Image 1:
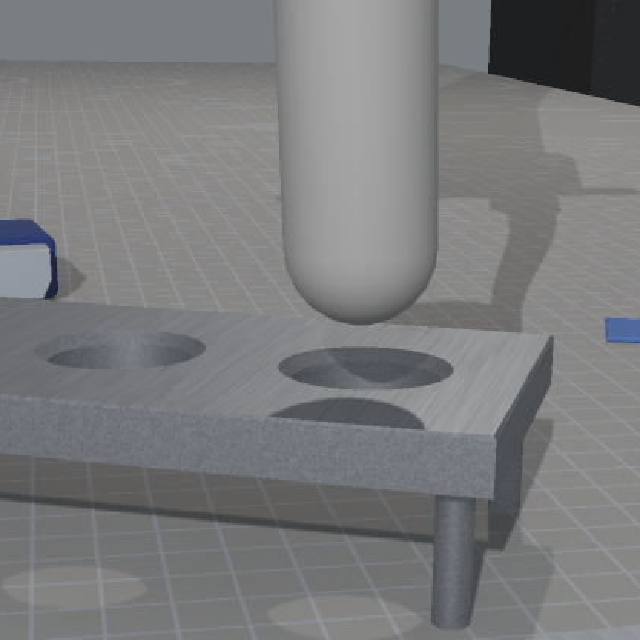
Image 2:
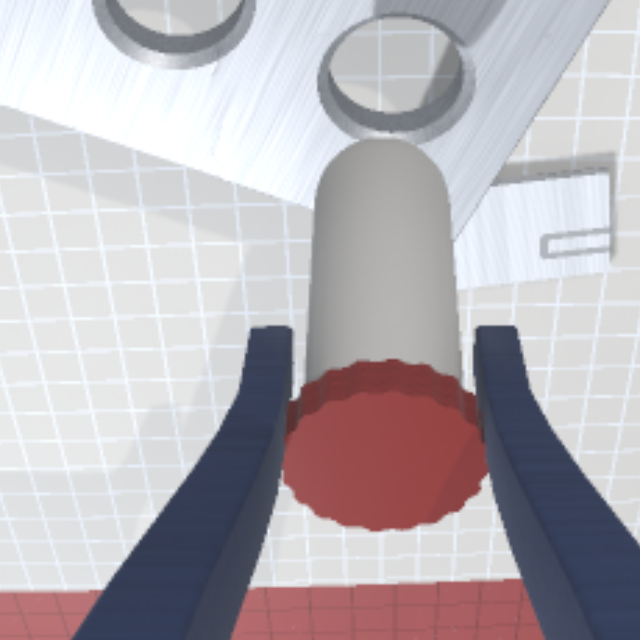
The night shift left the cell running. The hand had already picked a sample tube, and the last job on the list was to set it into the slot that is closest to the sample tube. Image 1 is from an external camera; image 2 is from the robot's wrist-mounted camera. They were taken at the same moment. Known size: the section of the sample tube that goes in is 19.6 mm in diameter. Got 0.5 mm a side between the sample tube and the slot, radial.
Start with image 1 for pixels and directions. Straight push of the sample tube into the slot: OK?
Not yet. Move the sample tube 0.6 mm right and 10.0 mm away from the camera. Then push it straight in.

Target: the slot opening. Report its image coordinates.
(365, 367)

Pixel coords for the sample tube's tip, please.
(362, 322)

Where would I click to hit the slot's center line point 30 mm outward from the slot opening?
(369, 140)

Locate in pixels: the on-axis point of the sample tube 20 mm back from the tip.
(359, 161)

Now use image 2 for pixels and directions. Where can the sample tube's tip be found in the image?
(381, 166)

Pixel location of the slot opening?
(396, 82)

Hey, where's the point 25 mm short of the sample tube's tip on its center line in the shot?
(382, 272)

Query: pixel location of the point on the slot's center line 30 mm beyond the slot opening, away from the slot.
(407, 199)

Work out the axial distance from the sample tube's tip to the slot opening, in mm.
8.4

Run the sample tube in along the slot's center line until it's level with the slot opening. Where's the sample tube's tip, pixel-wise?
(379, 135)

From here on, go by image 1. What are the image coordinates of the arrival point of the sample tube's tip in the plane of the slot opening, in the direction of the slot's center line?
(361, 386)

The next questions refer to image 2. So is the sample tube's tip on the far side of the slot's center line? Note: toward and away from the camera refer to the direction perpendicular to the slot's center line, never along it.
Yes

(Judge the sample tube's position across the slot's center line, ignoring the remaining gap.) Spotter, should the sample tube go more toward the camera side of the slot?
Yes
